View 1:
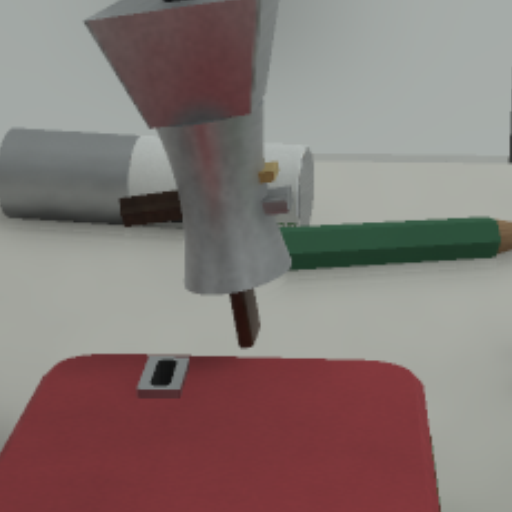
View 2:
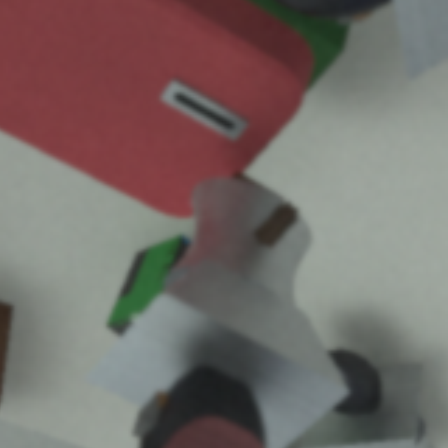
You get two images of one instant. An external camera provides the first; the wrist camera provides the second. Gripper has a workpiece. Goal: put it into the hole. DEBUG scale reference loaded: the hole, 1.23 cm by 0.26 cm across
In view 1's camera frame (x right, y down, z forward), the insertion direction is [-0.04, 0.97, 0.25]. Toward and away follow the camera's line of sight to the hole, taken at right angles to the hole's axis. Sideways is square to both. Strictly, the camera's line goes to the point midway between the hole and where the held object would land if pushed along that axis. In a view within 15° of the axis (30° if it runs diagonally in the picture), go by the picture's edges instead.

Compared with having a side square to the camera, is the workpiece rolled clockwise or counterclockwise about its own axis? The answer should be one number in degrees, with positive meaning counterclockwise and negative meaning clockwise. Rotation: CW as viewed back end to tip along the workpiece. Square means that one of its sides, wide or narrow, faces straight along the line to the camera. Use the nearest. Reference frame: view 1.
-8.3
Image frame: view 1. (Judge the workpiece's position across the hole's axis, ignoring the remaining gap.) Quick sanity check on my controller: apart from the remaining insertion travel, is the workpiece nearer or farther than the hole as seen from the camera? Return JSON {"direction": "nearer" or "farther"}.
{"direction": "farther"}
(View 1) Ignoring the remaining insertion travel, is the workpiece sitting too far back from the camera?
Yes.
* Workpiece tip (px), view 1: (250, 337)
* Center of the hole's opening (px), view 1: (163, 372)
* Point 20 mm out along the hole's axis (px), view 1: (164, 220)
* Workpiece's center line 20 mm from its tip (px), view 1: (224, 195)
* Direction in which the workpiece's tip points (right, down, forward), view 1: [0.14, 0.96, 0.26]
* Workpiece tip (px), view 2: (259, 187)
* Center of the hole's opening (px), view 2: (204, 111)
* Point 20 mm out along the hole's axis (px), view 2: (170, 193)
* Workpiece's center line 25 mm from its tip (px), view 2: (239, 280)
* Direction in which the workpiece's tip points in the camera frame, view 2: [0.01, -0.57, 0.82]
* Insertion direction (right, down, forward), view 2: [0.12, -0.68, 0.72]
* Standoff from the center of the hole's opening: 0 mm
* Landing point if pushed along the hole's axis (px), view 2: (259, 186)
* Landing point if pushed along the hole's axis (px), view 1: (250, 339)
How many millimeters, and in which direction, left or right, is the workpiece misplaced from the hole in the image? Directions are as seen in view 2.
14 mm, right
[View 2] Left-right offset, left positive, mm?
-14 mm
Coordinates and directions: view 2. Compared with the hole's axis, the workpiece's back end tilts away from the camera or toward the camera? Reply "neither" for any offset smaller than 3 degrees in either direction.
Toward
